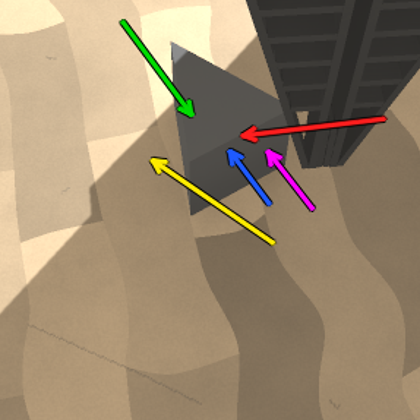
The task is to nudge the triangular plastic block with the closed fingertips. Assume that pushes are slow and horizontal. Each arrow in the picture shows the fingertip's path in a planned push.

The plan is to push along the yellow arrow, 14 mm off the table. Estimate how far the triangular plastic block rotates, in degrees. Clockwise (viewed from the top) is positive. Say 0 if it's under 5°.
52
